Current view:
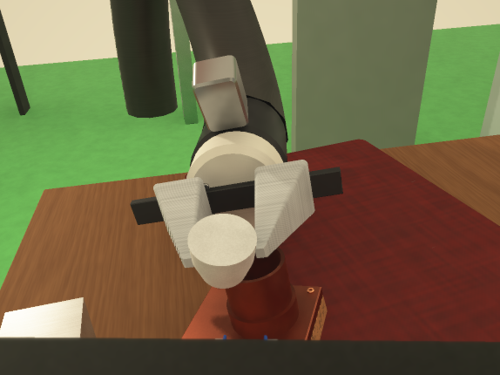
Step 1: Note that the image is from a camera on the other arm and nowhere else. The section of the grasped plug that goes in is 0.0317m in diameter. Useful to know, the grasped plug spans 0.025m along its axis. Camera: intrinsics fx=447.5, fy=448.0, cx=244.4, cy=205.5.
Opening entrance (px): (251, 261)
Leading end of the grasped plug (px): (223, 269)
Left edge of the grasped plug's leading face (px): (201, 273)
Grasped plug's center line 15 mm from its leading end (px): (222, 251)
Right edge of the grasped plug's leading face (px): (245, 265)
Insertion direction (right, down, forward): [0.20, 0.86, 0.46]
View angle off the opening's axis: 55 degrees
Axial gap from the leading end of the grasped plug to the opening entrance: 4.3 mm
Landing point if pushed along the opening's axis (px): (225, 276)
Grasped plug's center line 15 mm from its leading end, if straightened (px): (216, 246)
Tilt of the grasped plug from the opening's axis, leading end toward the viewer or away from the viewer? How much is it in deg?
19 degrees away
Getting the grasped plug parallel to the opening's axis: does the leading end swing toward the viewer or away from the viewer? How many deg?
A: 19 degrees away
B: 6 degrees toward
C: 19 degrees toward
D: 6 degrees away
C
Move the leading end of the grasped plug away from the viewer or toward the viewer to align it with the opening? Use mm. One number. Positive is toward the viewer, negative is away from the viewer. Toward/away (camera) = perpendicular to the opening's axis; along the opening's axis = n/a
-6.7
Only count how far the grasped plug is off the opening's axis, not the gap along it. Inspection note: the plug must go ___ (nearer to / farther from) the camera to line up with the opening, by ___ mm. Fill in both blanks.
Farther from, 6.7 mm
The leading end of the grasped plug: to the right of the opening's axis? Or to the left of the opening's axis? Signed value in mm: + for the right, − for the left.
-15.7
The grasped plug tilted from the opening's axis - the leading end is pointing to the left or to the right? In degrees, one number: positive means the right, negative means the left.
-9
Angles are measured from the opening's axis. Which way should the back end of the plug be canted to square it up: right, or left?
It should be canted left.
